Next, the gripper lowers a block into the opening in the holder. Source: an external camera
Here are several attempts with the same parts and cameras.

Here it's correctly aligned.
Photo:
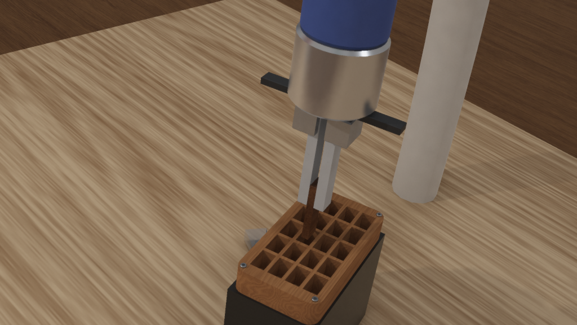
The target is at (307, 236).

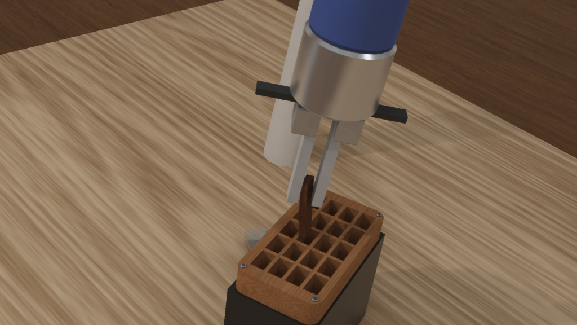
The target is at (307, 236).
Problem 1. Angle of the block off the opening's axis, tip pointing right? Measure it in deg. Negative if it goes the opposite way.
6
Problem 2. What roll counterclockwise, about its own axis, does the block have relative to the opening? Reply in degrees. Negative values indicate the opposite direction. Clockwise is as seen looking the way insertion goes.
6
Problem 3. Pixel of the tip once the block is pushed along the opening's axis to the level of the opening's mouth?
(304, 232)
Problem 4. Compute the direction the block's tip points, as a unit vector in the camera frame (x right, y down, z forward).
[-0.02, 0.83, 0.56]

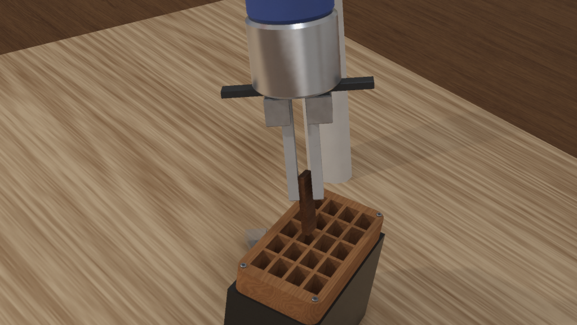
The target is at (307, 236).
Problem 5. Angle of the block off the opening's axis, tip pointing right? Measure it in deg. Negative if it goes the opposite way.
13
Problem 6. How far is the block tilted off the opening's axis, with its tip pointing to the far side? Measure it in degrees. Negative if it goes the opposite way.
-6
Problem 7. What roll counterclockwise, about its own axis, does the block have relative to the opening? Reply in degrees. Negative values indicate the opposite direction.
-1
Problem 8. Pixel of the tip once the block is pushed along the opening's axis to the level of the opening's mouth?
(308, 237)
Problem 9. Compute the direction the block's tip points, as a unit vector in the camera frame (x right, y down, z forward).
[0.09, 0.89, 0.45]

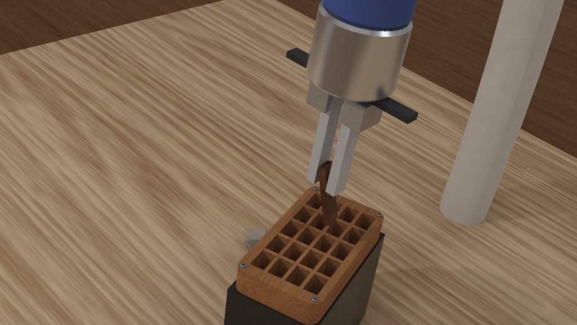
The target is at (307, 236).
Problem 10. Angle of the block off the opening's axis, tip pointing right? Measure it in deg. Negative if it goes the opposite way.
14
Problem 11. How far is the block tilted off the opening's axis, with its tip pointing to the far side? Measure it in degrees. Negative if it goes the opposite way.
-5
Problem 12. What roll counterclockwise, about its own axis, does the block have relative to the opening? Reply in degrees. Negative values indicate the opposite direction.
2
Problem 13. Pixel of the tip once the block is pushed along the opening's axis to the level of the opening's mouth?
(327, 236)
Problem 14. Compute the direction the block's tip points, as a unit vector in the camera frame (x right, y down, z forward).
[0.11, 0.88, 0.46]

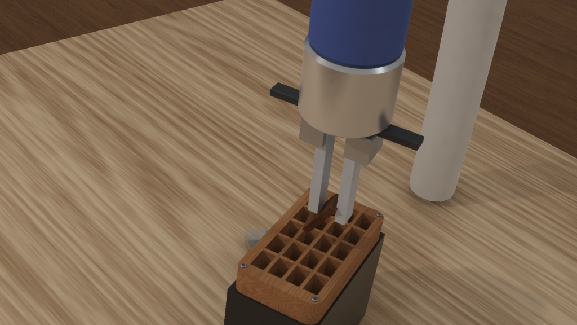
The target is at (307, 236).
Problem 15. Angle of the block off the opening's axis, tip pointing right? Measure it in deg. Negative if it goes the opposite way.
-20
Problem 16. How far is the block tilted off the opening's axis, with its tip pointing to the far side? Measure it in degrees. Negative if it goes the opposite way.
28
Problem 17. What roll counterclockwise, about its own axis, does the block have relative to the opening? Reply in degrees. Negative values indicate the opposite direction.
10
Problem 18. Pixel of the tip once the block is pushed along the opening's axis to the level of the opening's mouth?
(305, 238)
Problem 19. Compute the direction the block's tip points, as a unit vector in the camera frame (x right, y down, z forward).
[-0.38, 0.38, 0.84]

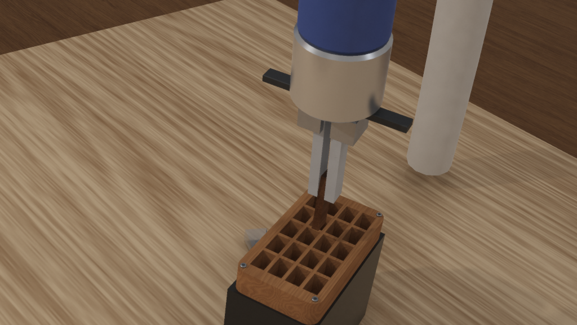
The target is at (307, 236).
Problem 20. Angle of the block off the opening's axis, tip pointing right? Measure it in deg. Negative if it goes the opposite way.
0
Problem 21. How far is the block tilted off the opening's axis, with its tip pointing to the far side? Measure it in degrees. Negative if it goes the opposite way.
0
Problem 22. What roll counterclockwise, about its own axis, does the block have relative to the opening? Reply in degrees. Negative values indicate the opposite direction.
1
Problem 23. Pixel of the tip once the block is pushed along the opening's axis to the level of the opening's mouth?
(316, 236)
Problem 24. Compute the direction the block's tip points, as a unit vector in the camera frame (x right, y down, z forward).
[-0.12, 0.82, 0.56]

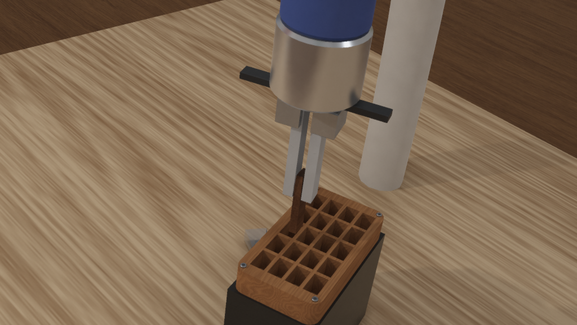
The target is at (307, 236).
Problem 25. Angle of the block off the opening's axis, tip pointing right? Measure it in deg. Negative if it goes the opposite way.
2
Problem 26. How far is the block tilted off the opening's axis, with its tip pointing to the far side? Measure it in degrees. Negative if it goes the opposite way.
-5
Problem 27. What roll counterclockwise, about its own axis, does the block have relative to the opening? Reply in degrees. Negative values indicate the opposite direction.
3
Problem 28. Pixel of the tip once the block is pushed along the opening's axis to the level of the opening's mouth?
(294, 239)
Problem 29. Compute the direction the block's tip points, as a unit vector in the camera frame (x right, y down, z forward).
[-0.10, 0.87, 0.49]

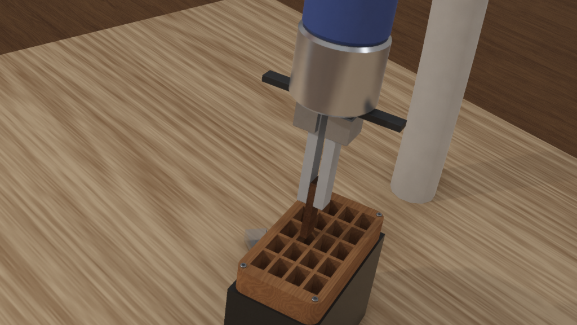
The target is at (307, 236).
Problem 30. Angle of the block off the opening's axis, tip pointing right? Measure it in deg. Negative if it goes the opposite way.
-2
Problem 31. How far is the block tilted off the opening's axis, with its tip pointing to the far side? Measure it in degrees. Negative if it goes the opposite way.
-3
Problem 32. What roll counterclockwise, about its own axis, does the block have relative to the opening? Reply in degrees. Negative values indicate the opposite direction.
0
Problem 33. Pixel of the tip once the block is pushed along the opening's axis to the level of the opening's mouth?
(306, 235)
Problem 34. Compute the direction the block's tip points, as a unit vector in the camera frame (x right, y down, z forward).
[-0.15, 0.84, 0.52]
